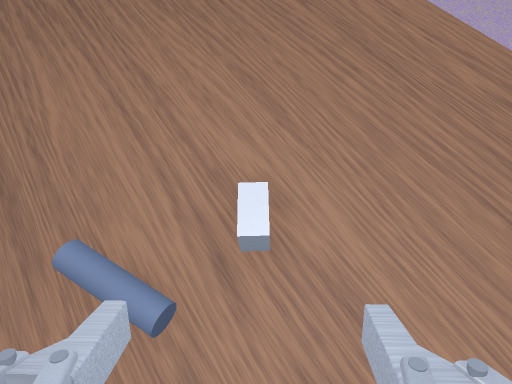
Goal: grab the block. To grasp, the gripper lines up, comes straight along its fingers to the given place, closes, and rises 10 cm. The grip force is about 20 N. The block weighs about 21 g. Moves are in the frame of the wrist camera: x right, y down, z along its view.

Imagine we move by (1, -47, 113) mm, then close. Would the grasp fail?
No

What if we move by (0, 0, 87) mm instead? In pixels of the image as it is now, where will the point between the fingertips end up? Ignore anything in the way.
(249, 267)
